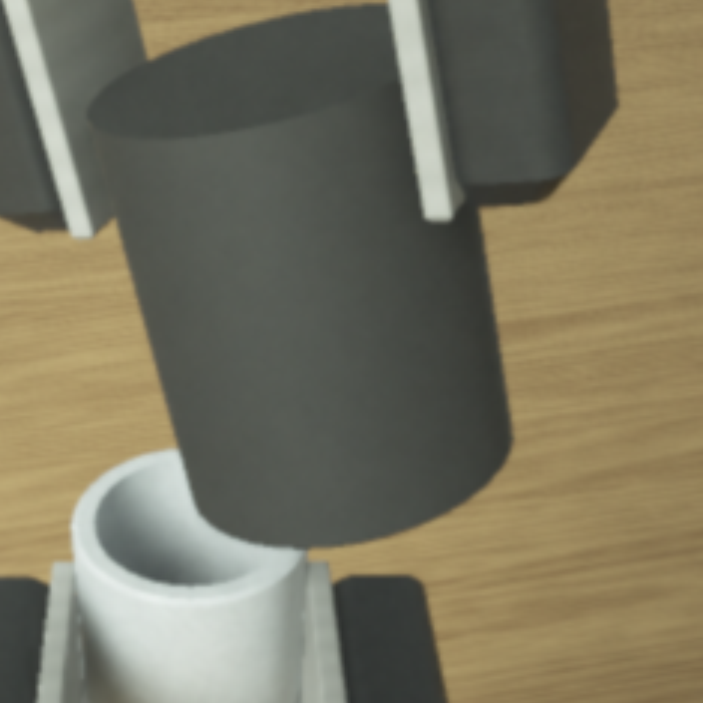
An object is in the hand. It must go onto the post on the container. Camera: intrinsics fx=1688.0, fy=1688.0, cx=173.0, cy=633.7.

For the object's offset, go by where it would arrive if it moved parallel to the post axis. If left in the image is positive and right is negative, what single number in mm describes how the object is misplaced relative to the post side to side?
-10.4 mm

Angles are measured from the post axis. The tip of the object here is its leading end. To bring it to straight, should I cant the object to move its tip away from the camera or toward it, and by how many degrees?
Tip away from the camera, 10.4°

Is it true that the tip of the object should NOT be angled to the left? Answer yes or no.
no

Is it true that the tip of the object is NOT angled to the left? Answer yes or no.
yes

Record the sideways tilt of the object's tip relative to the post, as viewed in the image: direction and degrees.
Right, 13.9°
